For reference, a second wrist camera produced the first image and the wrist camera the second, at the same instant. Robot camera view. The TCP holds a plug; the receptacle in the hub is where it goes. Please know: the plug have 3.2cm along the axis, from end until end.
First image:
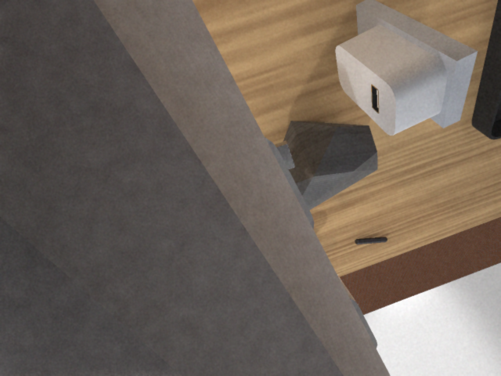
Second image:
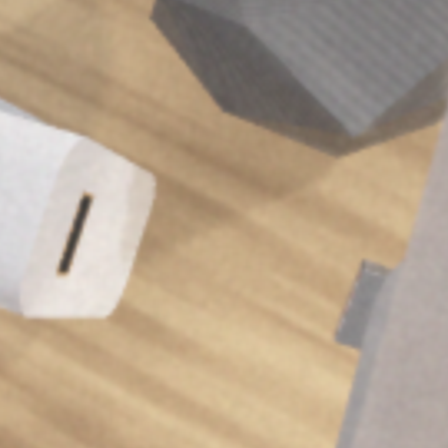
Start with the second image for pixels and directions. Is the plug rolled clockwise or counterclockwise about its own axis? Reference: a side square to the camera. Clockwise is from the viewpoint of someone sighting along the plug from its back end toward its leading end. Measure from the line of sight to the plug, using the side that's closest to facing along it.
Counterclockwise

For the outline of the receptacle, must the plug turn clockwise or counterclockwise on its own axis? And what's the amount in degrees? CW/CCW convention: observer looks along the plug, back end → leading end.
Clockwise, 23 deg

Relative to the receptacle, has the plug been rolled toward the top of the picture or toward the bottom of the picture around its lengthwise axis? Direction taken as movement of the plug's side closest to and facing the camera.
Down

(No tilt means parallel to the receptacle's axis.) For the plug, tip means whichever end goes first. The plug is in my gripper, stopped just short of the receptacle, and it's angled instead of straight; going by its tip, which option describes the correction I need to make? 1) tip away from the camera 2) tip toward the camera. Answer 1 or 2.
1

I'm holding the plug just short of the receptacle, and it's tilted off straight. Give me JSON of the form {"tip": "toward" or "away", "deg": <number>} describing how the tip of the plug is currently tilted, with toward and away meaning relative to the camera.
{"tip": "toward", "deg": 11}

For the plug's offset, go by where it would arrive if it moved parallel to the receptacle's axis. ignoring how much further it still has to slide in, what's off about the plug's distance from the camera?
it's too close

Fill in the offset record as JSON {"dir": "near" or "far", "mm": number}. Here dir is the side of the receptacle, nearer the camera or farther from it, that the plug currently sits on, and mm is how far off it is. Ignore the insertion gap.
{"dir": "near", "mm": 4}
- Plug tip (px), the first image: (290, 153)
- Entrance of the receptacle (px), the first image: (375, 99)
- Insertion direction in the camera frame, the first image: [0.90, -0.43, -0.07]
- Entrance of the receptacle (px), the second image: (74, 234)
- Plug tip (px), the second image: (347, 300)
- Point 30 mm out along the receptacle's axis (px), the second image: (256, 296)
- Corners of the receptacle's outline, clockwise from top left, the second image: (82, 194), (92, 197), (67, 274), (56, 272)
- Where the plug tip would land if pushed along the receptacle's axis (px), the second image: (74, 208)
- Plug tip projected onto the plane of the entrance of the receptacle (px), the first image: (380, 110)
